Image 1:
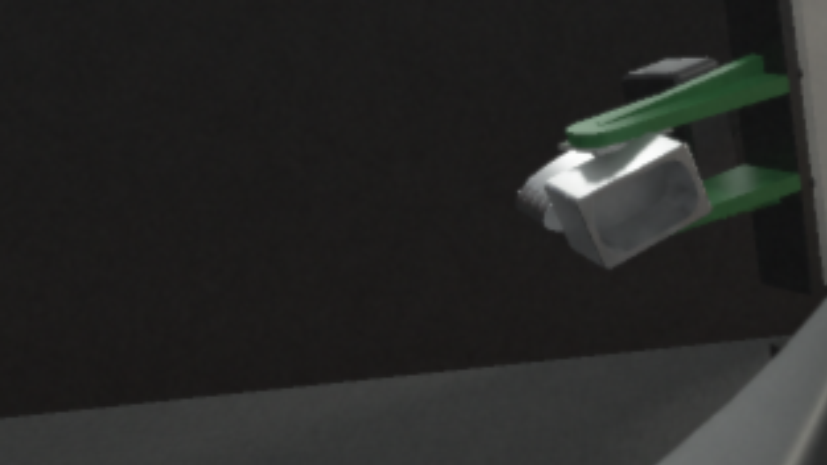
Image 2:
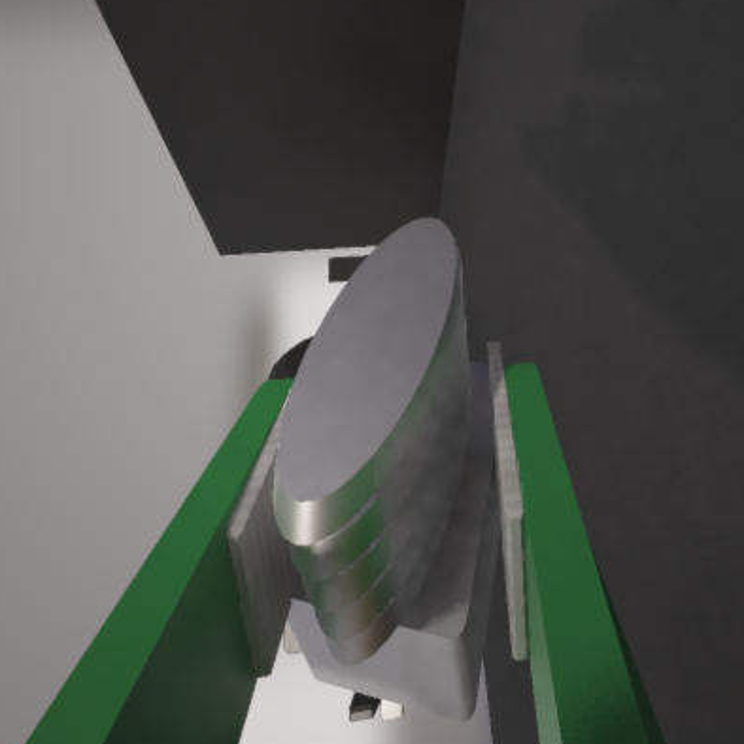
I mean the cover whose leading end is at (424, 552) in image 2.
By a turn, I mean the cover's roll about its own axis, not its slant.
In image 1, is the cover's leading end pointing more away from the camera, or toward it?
toward
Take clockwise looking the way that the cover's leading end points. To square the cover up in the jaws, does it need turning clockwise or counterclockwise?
counterclockwise
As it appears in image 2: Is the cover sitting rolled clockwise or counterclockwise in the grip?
clockwise
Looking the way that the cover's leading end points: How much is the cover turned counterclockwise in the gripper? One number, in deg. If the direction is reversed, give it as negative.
-14
